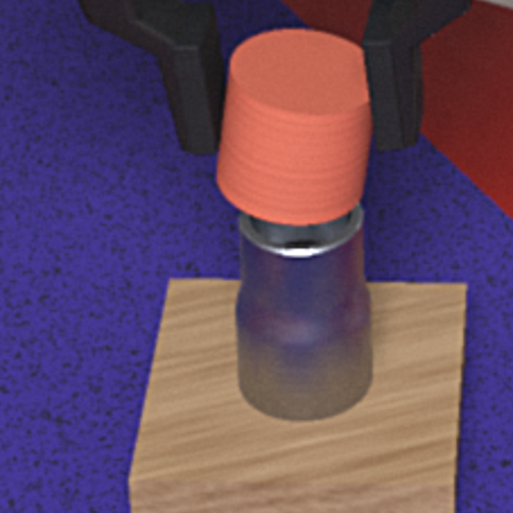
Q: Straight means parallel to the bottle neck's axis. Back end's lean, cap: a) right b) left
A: a

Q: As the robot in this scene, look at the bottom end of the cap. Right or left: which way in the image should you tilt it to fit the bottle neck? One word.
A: right

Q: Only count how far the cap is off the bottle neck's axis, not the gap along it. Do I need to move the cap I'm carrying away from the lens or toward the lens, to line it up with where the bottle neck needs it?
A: I need to move it away from the lens.

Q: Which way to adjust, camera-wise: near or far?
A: Far.

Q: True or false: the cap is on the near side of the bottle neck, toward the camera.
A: True

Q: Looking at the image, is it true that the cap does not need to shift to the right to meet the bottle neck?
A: No

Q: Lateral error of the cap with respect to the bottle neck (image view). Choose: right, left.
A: Left
